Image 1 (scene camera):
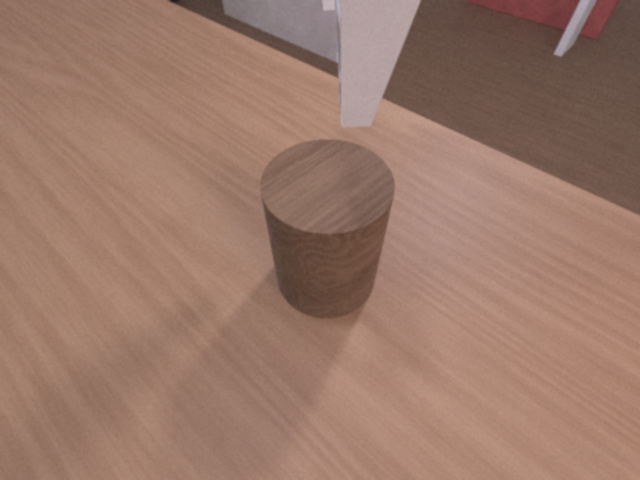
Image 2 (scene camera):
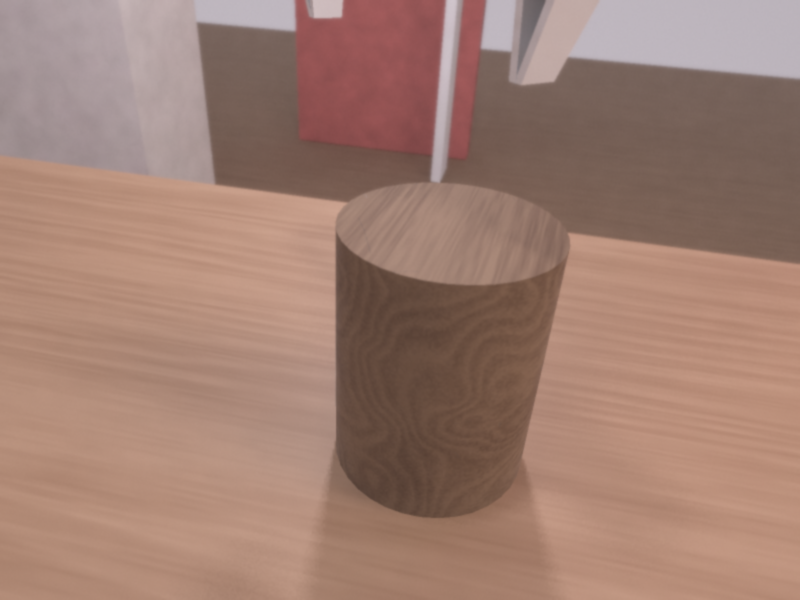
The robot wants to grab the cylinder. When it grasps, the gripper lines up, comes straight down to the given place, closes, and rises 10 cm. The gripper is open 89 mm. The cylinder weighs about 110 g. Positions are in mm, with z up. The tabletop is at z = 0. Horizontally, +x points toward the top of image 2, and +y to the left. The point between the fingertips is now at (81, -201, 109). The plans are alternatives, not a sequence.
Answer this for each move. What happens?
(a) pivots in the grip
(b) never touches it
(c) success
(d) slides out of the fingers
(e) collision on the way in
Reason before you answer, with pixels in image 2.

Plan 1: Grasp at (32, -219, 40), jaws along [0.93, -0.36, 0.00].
Open fingertips: (401, 500) and (504, 288)
Their height above the table: 40 mm
Way in: clear.
The fingers overlap it by 33 mm from their tips.
Width at the pads: 55 mm
Once gripped, the pads press on it about 10° from head-on.
Weight: about 110 g
Center of mass: (438, 345), 11 mm horizontally from the middle of where it's gripped
The pads can hold that.
Answer: c

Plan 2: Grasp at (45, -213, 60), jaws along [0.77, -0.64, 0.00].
Open fingertips: (316, 351) and (530, 224)
Their height above the table: 60 mm
Way in: clear.
The fingers overlap it by 14 mm from their tips.
Width at the pads: 56 mm
Once gripped, the pads press on it head-on.
Weight: about 110 g
Center of mass: (438, 345), 0 mm horizontally from the middle of where it's gripped
The pads can hold that.
Answer: c

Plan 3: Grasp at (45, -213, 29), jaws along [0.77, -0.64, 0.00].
Open fingertips: (319, 457) and (514, 309)
Their height above the table: 29 mm
Way in: clear.
The fingers overlap it by 44 mm from their tips.
Width at the pads: 56 mm
Once gripped, the pads press on it head-on.
Weight: about 110 g
Center of mass: (438, 345), 0 mm horizontally from the middle of where it's gripped
The pads can hold that.
Answer: c

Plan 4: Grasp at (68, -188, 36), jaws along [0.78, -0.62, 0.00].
Open fingertips: (235, 369) and (436, 253)
Their height above the table: 36 mm
Way in: clear.
The fingers overlap it by 35 mm from their tips.
They meet a corner or a slope.
That's too steep for friction to hold.
Answer: d

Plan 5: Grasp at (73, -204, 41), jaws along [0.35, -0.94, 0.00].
Open fingertips: (259, 304) and (528, 265)
Their height above the table: 41 mm
Way in: clear.
The fingers overlap it by 33 mm from their tips.
They meet a corner or a slope.
That's too steep for friction to hold.
Answer: d

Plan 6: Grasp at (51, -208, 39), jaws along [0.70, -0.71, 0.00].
Open fingertips: (290, 399) and (514, 279)
Their height above the table: 39 mm
Way in: clear.
The fingers overlap it by 35 mm from their tips.
Width at the pads: 56 mm
Once gripped, the pads press on it head-on.
Weight: about 110 g
Center of mass: (438, 345), 7 mm horizontally from the middle of where it's gripped
The pads can hold that.
Answer: c

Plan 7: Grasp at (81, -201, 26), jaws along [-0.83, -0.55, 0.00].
Open fingertips: (329, 253) and (477, 384)
Their height above the table: 26 mm
Way in: a finger hits the cylinder at (496, 244).
Answer: e

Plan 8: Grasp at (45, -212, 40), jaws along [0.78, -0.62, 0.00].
Open fingertips: (320, 425) and (516, 279)
Their height above the table: 40 mm
Way in: clear.
The fingers overlap it by 33 mm from their tips.
Width at the pads: 56 mm
Once gripped, the pads press on it head-on.
Weight: about 110 g
Center of mass: (438, 345), 1 mm horizontally from the middle of where it's gripped
The pads can hold that.
Answer: c
